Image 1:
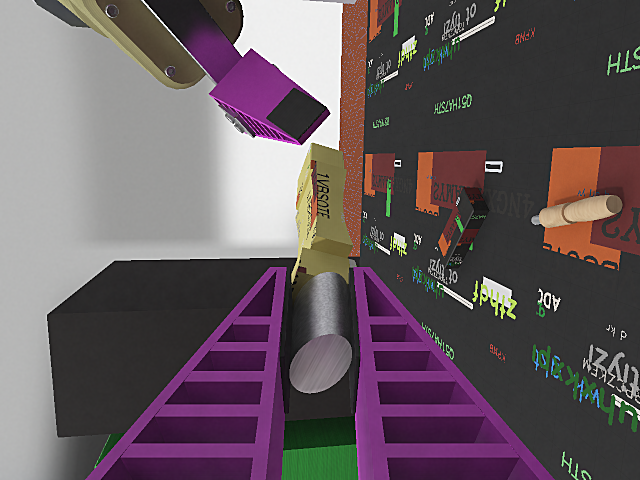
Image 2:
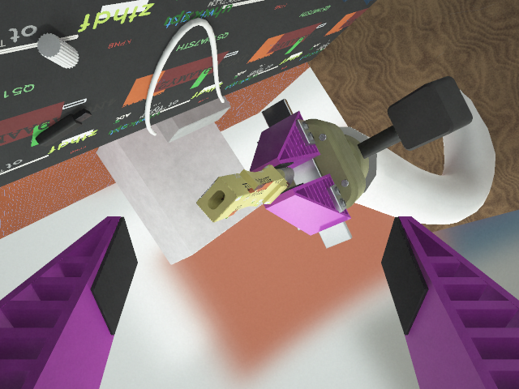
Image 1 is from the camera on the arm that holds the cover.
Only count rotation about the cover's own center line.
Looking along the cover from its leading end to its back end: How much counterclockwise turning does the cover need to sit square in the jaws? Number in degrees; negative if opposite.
-18
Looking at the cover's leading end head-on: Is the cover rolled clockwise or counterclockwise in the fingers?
counterclockwise
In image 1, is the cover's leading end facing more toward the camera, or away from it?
away
